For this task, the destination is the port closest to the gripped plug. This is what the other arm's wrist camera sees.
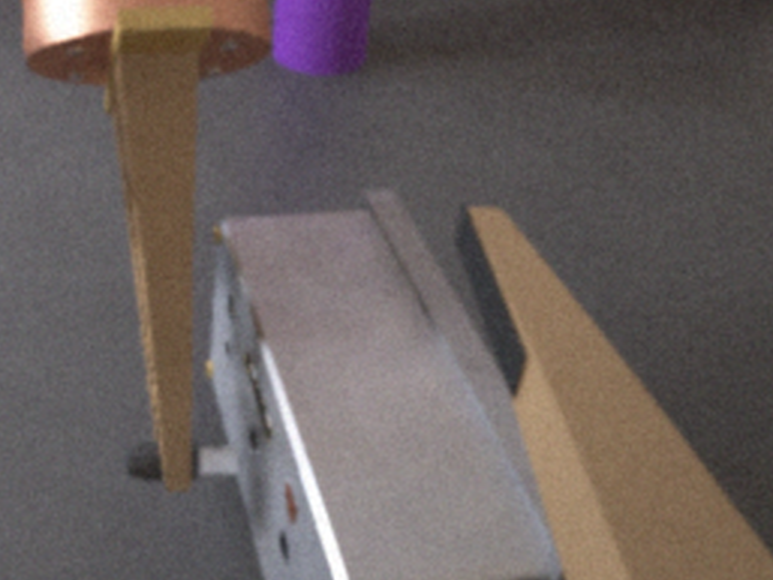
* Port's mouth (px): (253, 439)
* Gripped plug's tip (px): (235, 458)
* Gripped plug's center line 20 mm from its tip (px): (170, 460)
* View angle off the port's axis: 79°
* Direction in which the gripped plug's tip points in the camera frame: [0.98, 0.03, 0.19]
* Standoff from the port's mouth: 0.6 cm
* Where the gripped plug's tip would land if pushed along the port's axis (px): (255, 456)
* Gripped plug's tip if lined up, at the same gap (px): (233, 441)

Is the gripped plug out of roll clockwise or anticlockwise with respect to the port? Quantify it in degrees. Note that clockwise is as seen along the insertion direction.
Can't tell exactly from this view: probably between 21° anticlockwise and 75° anticlockwise. A closer look or another angle would help.

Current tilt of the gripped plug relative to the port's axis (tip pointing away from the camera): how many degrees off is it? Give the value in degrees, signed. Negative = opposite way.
4

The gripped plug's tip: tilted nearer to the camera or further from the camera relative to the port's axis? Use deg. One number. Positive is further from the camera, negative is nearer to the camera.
4

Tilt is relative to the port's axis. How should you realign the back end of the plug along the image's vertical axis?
Tilt it down
